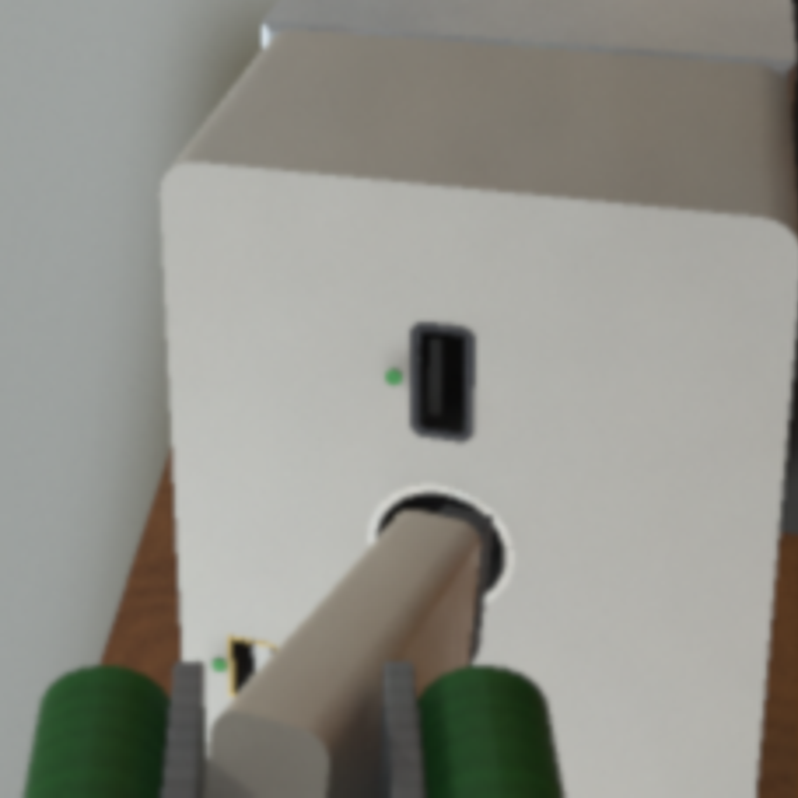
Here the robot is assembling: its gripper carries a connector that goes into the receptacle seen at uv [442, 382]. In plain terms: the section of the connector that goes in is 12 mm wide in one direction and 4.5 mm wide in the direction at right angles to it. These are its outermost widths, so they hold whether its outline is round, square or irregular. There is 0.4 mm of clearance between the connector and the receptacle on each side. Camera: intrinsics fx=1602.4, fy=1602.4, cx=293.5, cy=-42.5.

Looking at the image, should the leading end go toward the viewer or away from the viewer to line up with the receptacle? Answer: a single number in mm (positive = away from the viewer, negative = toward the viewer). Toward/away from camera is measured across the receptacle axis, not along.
7.5
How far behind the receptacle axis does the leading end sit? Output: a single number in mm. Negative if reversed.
-7.5
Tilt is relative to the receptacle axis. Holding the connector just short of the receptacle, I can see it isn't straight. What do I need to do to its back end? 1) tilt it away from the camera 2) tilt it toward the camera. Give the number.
1
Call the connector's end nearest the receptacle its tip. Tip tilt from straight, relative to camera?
18° away from the camera.
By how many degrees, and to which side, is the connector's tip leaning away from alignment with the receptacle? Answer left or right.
9 degrees, right
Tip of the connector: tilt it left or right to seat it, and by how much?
Left by 9°
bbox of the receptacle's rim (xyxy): [418, 329, 466, 434]
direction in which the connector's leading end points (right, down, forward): [0.33, 0.03, 0.94]
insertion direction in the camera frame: [0.26, -0.30, 0.92]
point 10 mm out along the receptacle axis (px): [426, 433]
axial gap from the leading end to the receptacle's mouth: 38.6 mm
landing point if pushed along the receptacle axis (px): [518, 345]
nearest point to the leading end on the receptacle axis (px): [368, 618]
